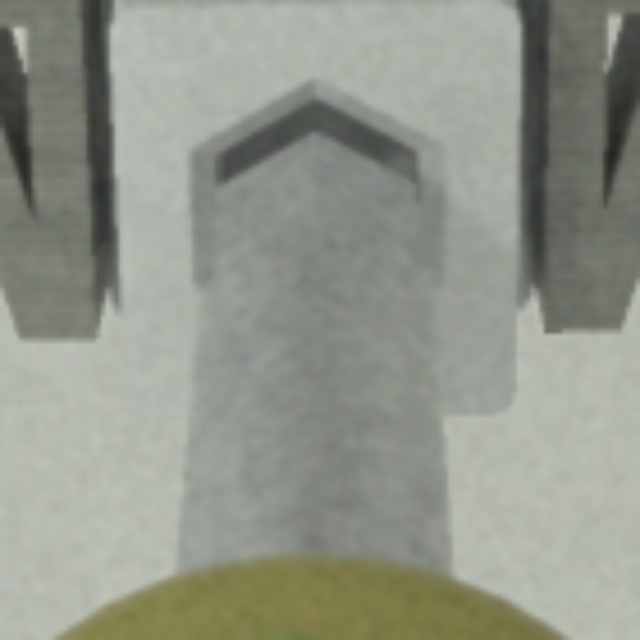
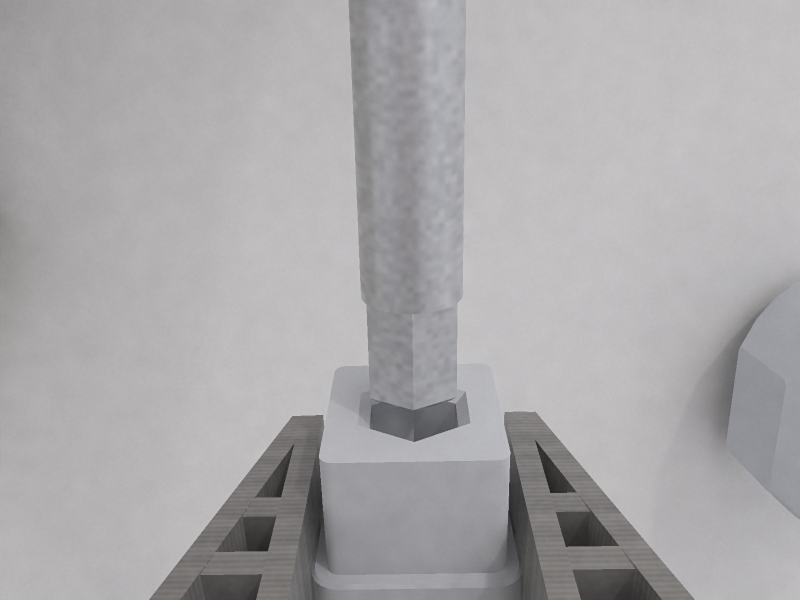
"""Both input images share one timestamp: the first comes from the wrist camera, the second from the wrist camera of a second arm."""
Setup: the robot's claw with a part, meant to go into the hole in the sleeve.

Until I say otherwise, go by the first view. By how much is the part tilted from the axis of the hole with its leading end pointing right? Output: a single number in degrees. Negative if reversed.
0
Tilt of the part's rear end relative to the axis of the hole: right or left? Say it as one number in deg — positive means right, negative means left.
0
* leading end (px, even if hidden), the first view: (317, 234)
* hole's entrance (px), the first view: (317, 217)
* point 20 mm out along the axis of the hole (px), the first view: (318, 415)
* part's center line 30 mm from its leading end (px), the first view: (314, 563)
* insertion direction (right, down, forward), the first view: [0.02, -0.48, 0.88]
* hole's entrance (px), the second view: (413, 407)
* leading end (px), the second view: (413, 390)
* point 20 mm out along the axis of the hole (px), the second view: (409, 207)
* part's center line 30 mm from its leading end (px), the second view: (408, 66)
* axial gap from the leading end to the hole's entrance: 1.9 mm
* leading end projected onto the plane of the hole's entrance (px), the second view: (413, 407)
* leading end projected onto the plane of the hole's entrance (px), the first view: (317, 217)
